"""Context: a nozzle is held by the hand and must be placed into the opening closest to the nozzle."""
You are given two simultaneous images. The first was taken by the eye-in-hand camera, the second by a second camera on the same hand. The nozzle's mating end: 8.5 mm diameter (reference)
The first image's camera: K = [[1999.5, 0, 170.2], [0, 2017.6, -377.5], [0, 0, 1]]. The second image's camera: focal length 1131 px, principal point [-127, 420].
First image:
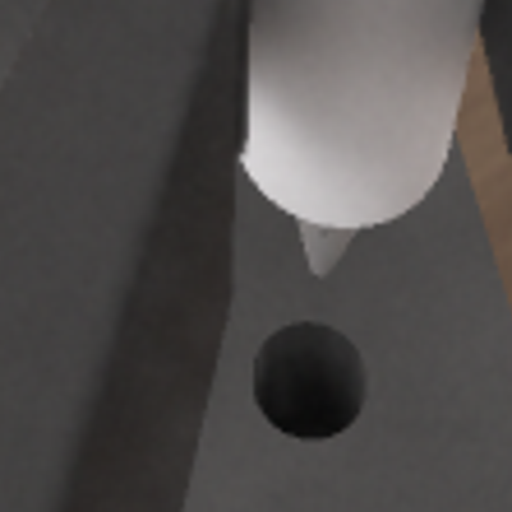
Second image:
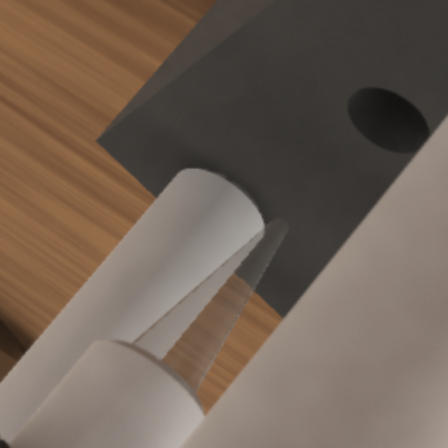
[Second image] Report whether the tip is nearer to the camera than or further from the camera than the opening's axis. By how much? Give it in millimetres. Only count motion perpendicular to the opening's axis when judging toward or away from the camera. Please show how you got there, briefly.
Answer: The second image: tip at [281, 223], opening at [387, 121]
The first image: tip at [321, 264], opening at [309, 379]
Let g be the gap along the axis, d the offset away from the second image's camera, and s the offset to the right in the second image
s ≈ -1.7 mm
In the second image it looks 13.4 mm out along the axis: 0.83 g + 0.56 d = 13.4
In the first image it looks -0.4 mm across the axis (right is positive): -0.62 d - 0.78 s = -0.4
Solving: g = 14.3 mm, d = 2.8 mm
Final answer: 2.8 mm further
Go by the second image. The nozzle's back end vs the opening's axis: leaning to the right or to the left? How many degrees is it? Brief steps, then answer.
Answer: Tip at [281, 223]
20 mm back along its center line: [162, 368]
If it were straight, that would be at [162, 368]
The difference has a component of 0.0 px to the left
At about 10.14 px/mm, that's 0.0 / 10.14 = 0.0 mm
Its back end leans asin(0.0 / 20) = 0° that way
Final answer: 0 deg
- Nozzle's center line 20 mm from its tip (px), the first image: [338, 141]
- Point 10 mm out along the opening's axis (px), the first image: [316, 331]
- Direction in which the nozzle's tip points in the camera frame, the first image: [0.00, 0.64, 0.77]
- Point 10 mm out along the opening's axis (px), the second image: [329, 191]
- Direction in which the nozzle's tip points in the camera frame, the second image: [0.65, -0.75, 0.14]
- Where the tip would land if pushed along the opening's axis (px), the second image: [363, 124]
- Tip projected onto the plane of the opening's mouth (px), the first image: [310, 338]
